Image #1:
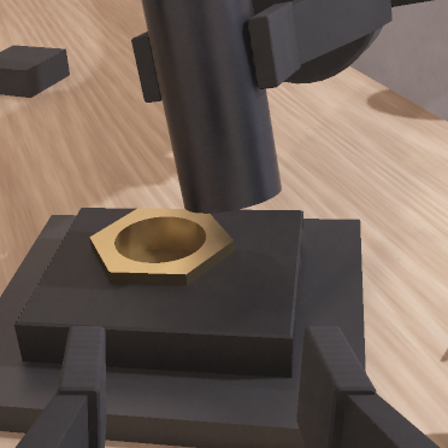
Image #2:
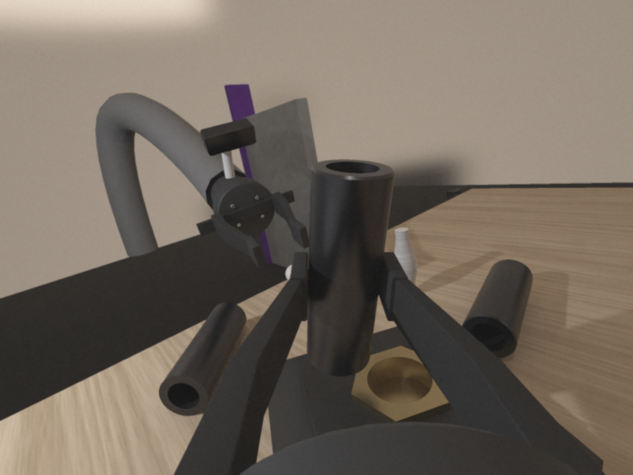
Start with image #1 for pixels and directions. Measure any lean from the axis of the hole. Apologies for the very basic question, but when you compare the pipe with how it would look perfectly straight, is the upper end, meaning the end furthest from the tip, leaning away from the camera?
Yes

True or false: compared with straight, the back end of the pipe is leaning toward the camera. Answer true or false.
false

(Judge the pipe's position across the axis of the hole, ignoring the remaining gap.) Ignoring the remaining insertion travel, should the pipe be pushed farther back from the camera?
Yes.

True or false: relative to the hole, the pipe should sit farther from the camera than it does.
True

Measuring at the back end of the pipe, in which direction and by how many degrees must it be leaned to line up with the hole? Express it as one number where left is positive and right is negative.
-7°

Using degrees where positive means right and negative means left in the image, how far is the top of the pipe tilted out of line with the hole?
-7°

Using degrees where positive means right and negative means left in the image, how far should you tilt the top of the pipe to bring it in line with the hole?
7°

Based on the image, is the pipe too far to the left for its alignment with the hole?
No

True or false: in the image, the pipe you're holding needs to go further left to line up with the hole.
True
